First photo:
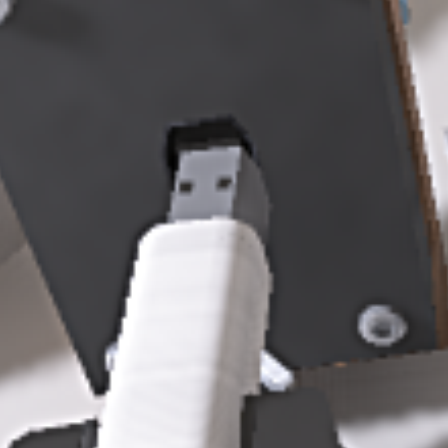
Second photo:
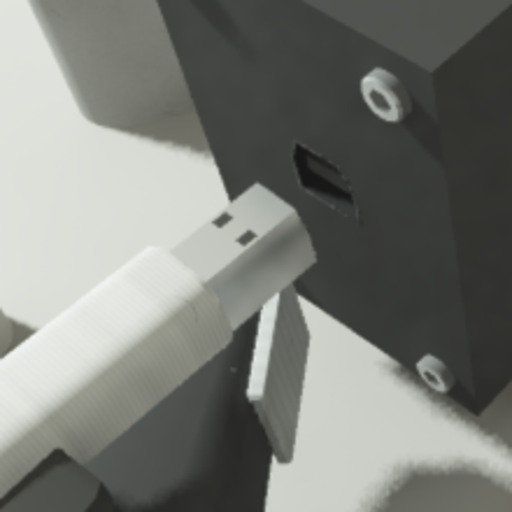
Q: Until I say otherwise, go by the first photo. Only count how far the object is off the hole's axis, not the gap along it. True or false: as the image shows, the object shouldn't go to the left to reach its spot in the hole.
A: False

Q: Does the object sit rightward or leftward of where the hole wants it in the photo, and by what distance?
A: Rightward, 1.3 mm

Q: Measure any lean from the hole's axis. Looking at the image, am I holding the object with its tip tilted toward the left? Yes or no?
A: No

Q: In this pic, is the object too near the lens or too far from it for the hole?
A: Too near

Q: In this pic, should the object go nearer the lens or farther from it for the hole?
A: Farther
